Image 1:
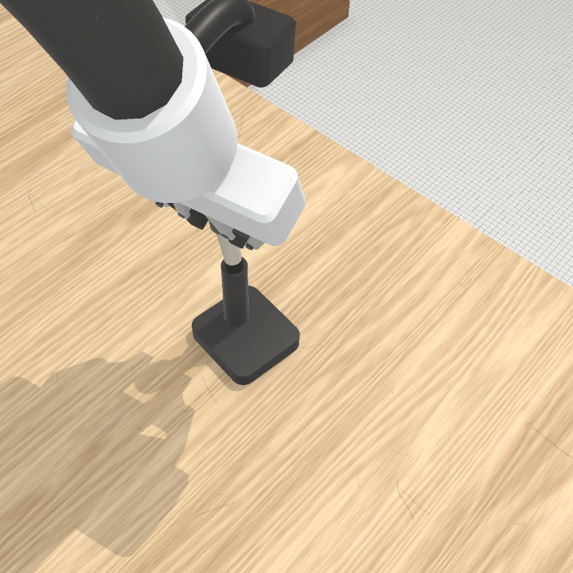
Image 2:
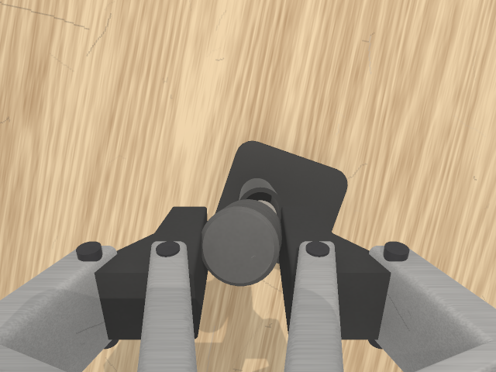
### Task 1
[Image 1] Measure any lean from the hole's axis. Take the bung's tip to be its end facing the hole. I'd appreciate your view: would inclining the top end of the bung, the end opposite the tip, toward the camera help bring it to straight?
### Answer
Yes
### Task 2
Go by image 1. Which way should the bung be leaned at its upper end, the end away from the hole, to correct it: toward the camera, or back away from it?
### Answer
Toward the camera
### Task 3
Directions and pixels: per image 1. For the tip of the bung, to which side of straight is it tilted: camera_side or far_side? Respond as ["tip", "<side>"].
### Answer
["tip", "camera_side"]
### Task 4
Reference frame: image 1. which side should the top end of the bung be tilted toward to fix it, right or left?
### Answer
right
